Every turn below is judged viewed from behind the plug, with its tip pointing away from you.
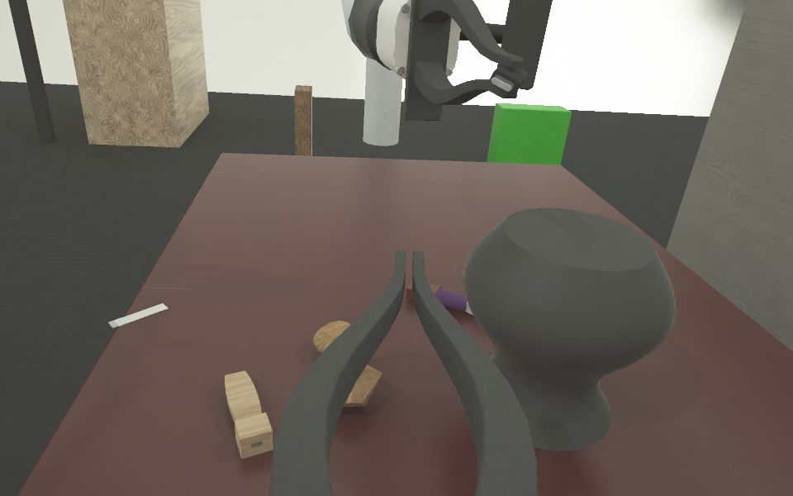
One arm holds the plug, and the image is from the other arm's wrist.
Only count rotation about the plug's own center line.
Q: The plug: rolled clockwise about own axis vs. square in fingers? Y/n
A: No
